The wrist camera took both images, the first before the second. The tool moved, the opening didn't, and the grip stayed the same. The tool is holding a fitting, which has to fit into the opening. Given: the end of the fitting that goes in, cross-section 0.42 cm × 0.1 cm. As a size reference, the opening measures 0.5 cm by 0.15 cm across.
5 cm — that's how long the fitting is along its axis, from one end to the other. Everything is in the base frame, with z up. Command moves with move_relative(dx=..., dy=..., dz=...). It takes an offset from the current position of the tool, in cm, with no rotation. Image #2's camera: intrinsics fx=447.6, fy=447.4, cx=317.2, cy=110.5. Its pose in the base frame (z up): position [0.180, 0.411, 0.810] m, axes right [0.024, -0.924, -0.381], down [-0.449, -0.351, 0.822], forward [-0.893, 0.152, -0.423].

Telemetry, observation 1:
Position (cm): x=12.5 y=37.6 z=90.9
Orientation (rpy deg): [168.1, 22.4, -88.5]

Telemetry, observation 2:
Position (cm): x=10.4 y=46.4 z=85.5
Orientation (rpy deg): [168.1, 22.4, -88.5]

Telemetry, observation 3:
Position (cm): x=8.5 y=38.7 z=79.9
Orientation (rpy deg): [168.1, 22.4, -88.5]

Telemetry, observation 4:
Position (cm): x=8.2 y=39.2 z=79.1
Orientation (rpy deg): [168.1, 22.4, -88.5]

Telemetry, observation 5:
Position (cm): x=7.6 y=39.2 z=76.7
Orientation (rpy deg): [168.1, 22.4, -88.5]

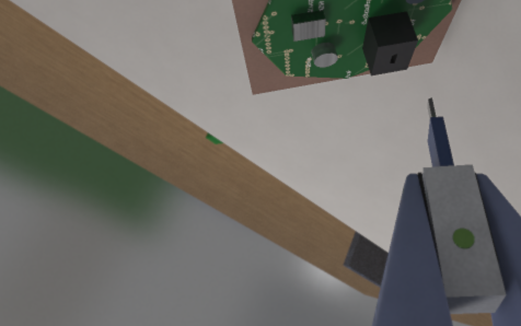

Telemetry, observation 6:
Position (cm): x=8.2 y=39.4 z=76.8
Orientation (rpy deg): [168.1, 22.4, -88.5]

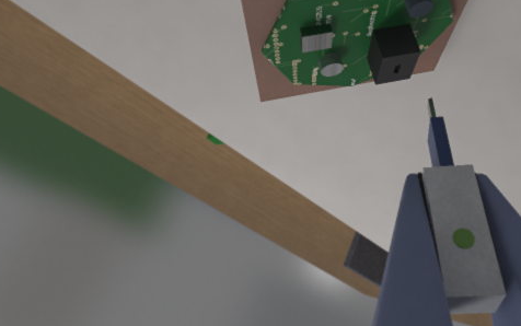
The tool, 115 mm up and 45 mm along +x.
move_relative(dx=4.5, dy=0.0, dz=11.5)
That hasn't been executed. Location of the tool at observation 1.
x=12.5 y=37.6 z=90.9
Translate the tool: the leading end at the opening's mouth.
move_relative(dx=-0.5, dy=1.1, dz=-1.0)
